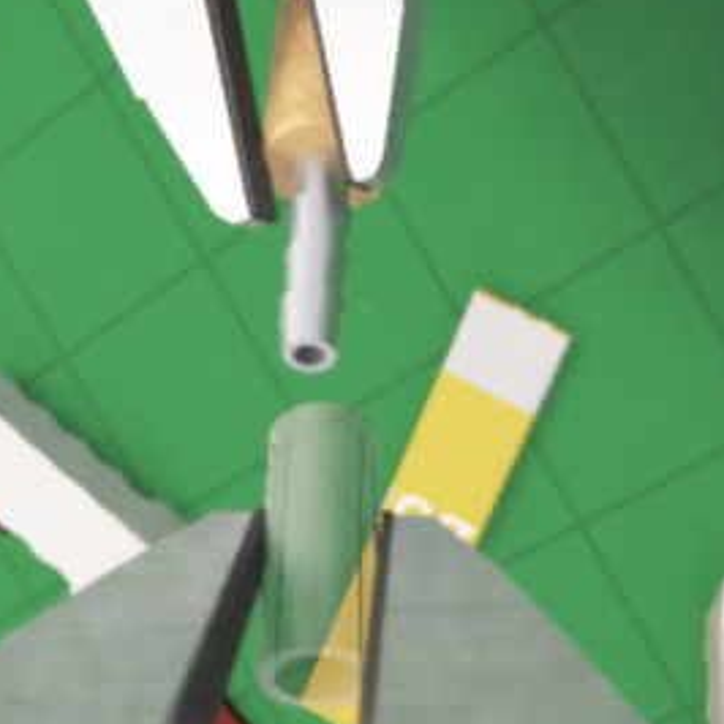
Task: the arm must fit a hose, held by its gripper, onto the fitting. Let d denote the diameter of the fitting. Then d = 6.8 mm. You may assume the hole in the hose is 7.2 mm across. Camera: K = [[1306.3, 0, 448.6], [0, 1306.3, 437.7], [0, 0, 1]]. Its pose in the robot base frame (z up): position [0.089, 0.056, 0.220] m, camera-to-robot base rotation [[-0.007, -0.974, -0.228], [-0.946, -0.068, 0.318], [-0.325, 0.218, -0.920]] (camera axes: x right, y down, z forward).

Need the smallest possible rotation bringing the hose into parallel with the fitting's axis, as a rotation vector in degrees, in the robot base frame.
[-2, -5, -4]
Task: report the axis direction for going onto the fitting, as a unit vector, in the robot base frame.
[0.67, 0.23, -0.71]
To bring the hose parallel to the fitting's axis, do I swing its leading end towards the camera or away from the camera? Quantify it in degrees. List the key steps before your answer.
Leading end at (325, 435)
20 mm back along its center line: (320, 613)
If it were straight, that would be at (311, 624)
The difference has a component of 11.1 px towards the camera
At about 5.27 px/mm, that's 11.1 / 5.27 = 2.1 mm
Its rear end leans asin(2.1 / 20) = 6° that way, so its leading end points away from the camera
So: 6 degrees towards
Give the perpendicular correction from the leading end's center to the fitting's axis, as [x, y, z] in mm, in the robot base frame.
[0.0, 2.1, 0.7]
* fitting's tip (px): (309, 355)
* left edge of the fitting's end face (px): (282, 353)
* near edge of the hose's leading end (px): (327, 399)
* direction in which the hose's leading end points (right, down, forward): [-0.04, -0.76, 0.65]
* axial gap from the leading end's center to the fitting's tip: 9.7 mm
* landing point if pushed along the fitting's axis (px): (330, 355)
